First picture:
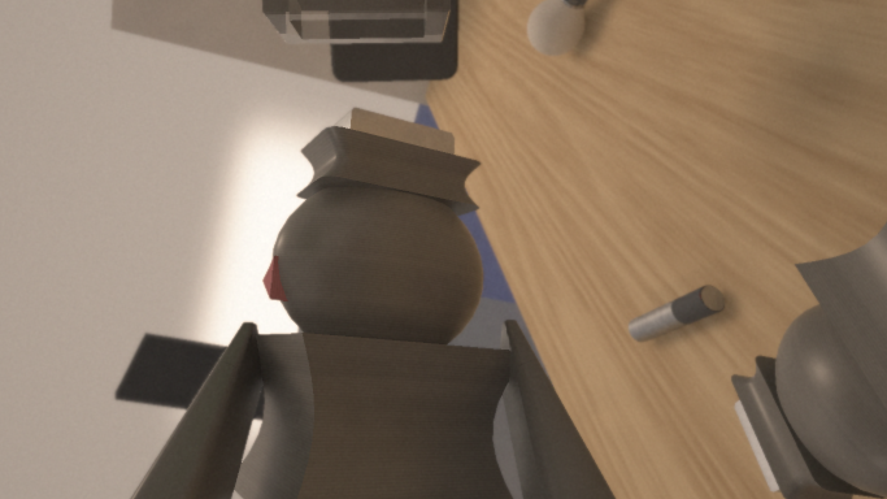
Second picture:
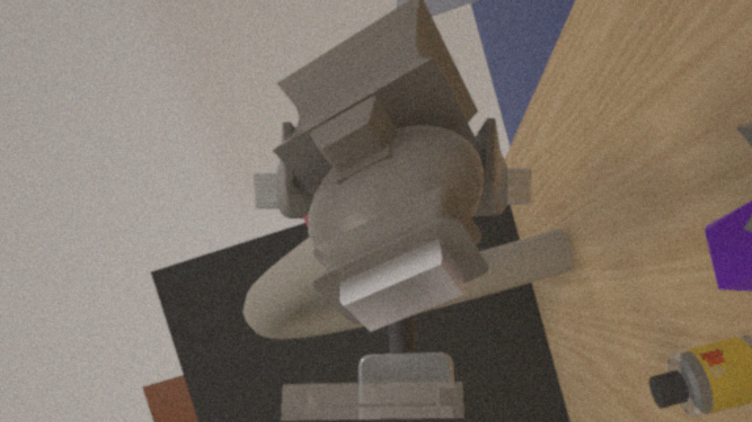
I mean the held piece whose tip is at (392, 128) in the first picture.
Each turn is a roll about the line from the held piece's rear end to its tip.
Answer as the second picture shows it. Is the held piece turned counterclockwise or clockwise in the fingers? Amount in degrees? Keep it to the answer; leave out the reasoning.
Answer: 28 deg counterclockwise

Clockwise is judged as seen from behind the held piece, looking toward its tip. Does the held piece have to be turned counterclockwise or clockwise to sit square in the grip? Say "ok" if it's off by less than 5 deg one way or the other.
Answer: counterclockwise

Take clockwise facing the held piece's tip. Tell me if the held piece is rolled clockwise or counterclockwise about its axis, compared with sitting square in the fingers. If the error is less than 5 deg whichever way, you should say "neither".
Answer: counterclockwise
